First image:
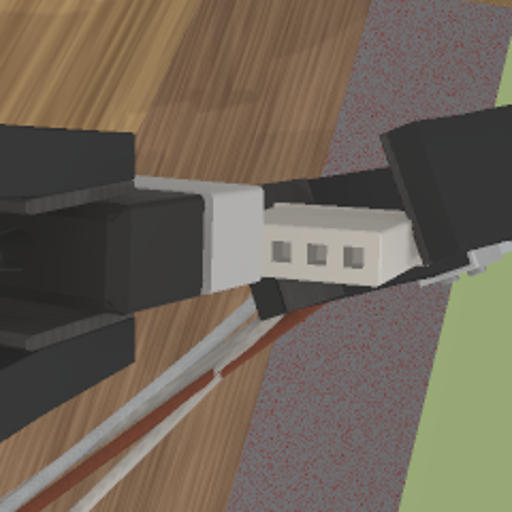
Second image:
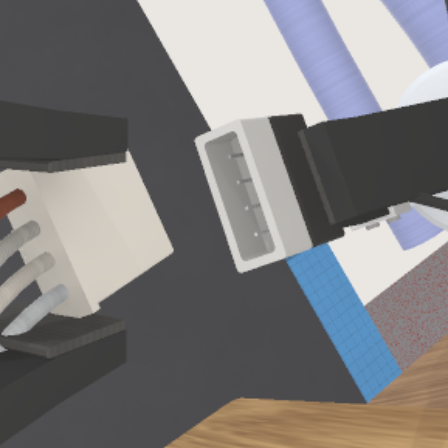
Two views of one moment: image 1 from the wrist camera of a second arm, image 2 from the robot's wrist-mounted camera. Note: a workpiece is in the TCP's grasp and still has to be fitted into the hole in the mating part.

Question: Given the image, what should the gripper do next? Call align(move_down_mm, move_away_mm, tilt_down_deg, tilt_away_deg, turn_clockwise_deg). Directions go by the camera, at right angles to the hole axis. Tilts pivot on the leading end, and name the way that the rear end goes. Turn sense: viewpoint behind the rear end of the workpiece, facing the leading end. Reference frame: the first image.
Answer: align(-7.9, 3.8, 3, -11, 0)
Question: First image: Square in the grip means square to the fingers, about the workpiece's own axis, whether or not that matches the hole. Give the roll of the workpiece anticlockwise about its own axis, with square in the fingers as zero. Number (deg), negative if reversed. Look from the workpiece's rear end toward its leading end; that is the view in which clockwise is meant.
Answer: 23
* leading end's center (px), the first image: (299,253)
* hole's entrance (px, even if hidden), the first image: (169,224)
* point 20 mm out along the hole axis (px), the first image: (245,211)
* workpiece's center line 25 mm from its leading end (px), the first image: (346,234)
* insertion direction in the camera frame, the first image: [-0.51, -0.05, -0.86]
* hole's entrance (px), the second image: (239,196)
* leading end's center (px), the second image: (131,195)
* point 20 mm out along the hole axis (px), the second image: (186,207)
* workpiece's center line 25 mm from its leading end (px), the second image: (52,238)
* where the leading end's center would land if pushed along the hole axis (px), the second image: (207,181)
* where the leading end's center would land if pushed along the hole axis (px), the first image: (200,276)
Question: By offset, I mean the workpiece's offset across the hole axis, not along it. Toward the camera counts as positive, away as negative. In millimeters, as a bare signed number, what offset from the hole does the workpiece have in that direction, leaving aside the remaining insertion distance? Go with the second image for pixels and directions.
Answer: -7.5
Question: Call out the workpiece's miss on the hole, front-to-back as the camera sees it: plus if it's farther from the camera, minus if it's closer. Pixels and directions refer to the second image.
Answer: +7.5 mm
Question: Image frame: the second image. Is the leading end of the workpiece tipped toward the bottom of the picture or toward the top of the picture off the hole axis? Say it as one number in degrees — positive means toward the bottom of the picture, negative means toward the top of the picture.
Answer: -11
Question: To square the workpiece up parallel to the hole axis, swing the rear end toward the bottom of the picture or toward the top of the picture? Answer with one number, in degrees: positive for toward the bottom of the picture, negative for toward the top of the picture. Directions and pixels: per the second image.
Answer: -11
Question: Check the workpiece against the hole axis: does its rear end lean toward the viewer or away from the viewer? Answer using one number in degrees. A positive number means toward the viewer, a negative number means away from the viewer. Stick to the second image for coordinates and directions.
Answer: 1
